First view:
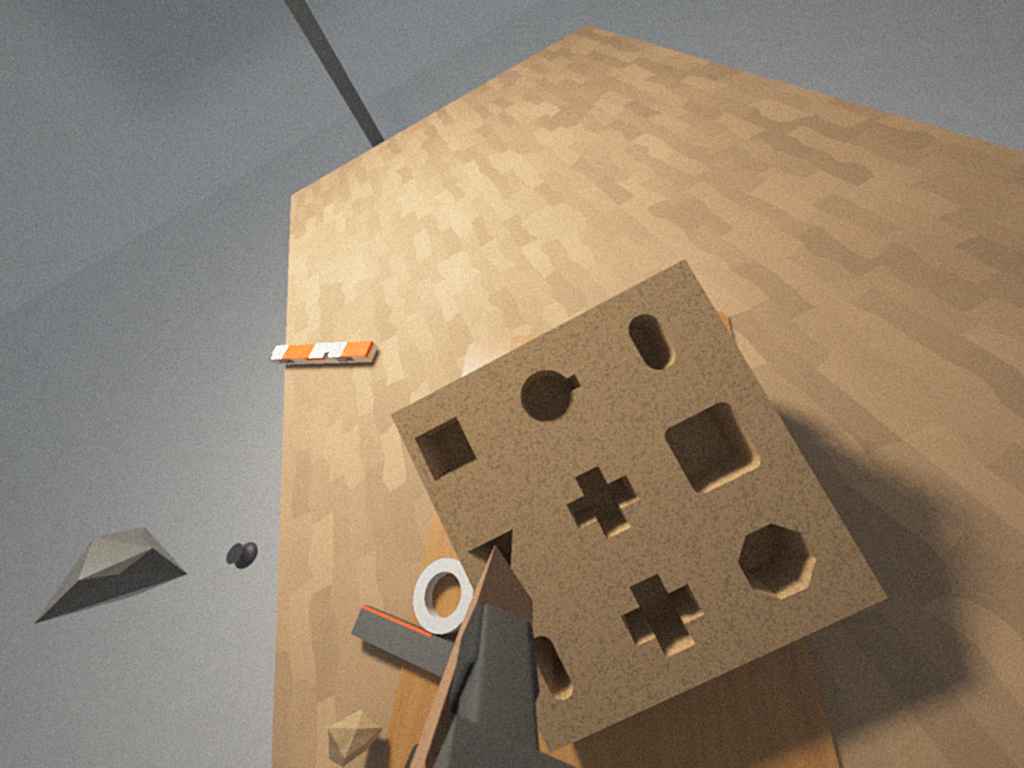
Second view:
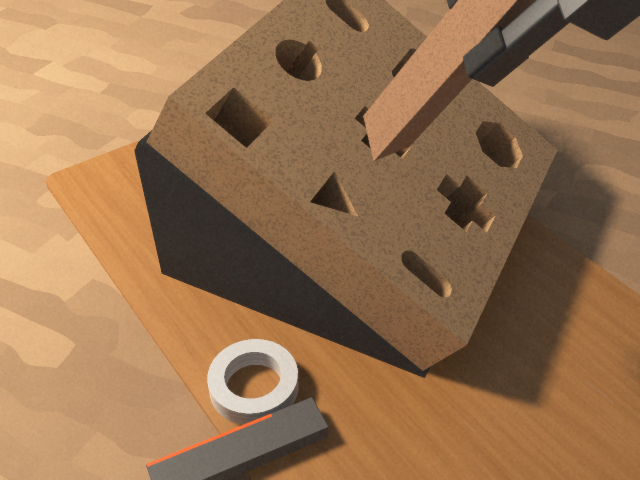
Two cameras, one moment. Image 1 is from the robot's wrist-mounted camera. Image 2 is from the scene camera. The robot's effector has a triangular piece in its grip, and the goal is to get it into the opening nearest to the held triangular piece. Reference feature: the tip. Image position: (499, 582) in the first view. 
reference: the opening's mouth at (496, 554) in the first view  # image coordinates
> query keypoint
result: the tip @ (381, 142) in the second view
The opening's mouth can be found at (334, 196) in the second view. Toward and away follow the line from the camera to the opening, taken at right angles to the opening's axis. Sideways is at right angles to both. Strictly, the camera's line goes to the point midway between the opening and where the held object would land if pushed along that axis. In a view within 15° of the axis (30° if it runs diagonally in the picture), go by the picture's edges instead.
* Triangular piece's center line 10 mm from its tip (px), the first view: (496, 594)
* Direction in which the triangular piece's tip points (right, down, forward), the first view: [0.06, 0.11, 0.99]
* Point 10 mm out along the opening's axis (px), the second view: (344, 185)
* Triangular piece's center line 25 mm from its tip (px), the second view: (412, 106)
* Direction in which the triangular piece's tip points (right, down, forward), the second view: [-0.46, 0.50, 0.73]
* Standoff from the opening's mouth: 38.6 mm
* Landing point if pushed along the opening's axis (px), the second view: (340, 186)
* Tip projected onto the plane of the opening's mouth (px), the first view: (509, 547)
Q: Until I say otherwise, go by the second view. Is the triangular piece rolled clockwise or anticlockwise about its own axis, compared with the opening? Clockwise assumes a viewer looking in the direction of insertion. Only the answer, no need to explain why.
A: Anticlockwise
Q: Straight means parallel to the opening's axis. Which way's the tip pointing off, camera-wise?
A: Toward the camera.
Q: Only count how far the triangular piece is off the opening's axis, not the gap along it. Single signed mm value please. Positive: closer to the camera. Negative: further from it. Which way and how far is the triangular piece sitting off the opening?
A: -7.4
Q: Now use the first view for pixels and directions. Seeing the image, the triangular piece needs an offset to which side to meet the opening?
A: The left
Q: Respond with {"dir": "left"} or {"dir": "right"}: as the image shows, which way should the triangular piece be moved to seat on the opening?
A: {"dir": "left"}
